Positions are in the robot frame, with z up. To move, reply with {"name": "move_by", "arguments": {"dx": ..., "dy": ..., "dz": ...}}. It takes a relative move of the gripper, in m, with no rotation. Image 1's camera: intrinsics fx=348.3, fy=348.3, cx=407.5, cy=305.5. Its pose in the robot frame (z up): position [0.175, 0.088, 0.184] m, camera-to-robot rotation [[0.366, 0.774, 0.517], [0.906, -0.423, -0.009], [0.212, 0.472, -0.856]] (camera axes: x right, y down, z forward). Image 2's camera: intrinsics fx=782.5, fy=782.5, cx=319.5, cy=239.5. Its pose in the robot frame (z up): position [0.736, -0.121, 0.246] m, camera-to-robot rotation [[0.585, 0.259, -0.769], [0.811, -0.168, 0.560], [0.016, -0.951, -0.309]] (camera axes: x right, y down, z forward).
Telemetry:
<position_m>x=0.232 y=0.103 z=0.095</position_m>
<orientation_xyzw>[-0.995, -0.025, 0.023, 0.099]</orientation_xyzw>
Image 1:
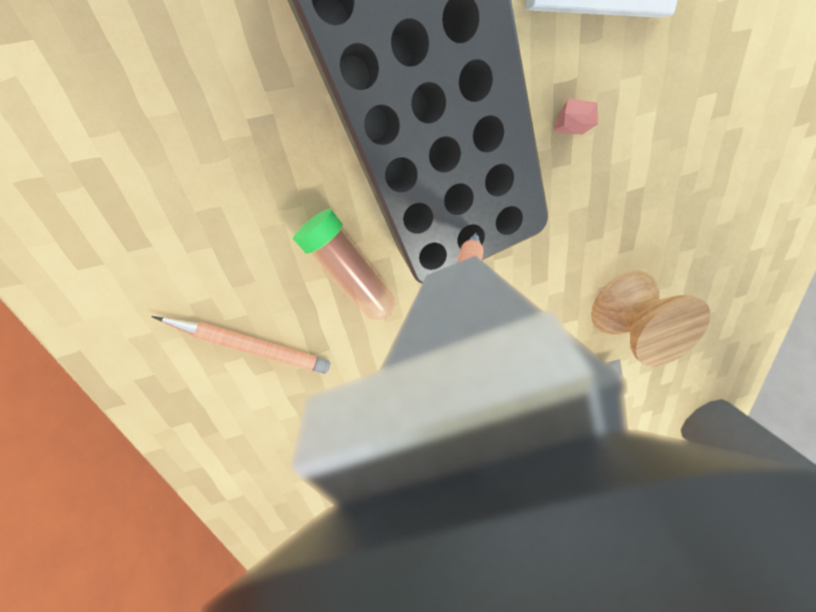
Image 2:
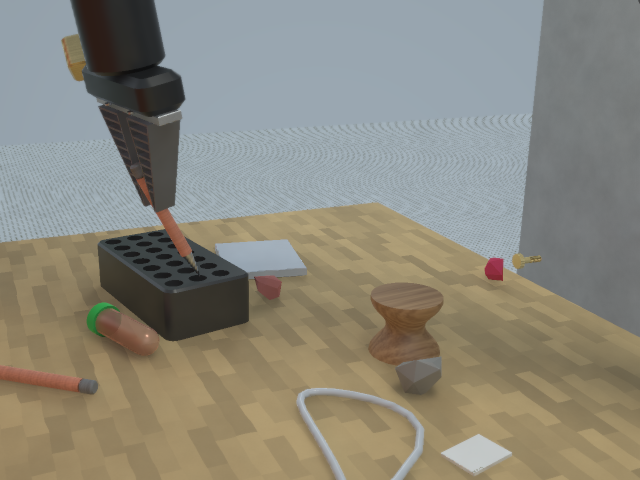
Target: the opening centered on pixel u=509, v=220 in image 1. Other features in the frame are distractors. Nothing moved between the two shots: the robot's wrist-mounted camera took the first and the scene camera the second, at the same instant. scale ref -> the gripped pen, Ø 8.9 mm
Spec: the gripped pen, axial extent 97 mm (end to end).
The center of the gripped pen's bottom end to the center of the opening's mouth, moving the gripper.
{"name": "move_by", "arguments": {"dx": 0.001, "dy": 0.017, "dz": 0.000}}
